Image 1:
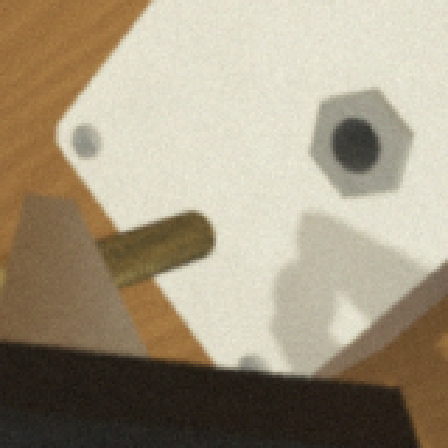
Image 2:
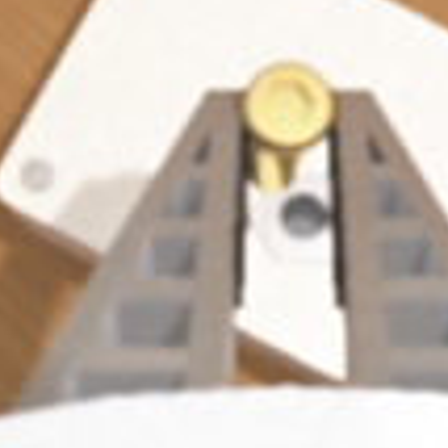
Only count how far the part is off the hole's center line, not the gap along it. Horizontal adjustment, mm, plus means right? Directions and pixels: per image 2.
4.7 mm
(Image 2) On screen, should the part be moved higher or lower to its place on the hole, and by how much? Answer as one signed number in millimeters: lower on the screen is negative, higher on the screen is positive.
-0.7 mm
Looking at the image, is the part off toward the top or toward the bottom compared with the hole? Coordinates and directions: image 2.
It's off toward the top of the image.
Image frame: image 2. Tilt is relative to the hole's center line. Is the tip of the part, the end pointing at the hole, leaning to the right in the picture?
No
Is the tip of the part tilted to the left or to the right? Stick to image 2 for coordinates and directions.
The tip is tilted to the left.
